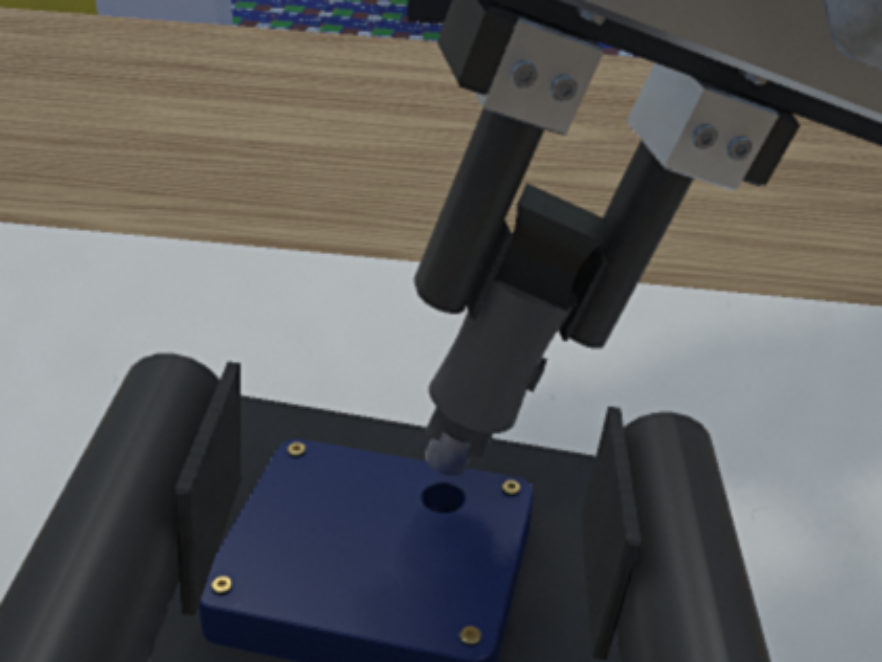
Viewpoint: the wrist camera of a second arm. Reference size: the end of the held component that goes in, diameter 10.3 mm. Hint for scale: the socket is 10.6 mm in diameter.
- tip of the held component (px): x=444, y=462
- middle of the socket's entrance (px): x=443, y=497
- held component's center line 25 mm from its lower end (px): x=484, y=378
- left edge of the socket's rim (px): x=421, y=496
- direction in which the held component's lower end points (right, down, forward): [-0.37, 0.79, 0.49]
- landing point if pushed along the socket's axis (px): x=443, y=497

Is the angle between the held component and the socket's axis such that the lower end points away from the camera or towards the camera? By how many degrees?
5° towards

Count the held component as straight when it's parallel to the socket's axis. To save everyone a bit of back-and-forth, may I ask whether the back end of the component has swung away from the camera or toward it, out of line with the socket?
Away

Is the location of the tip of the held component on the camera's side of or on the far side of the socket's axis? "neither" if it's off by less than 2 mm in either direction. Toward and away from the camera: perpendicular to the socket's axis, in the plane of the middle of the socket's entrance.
neither

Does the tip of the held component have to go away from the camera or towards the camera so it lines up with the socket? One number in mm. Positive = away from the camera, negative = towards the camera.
0.1

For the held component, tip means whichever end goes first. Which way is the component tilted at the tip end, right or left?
Left

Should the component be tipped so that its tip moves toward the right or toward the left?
Its tip should move toward the right.
